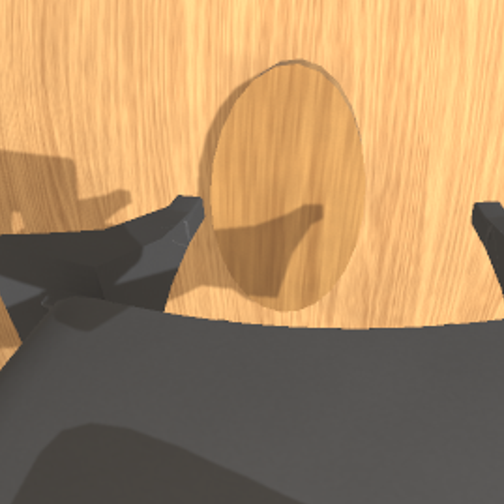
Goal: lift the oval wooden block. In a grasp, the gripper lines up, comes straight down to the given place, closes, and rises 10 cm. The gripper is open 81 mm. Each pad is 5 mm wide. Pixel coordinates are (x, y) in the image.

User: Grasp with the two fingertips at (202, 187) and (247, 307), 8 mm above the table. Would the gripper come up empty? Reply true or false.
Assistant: true
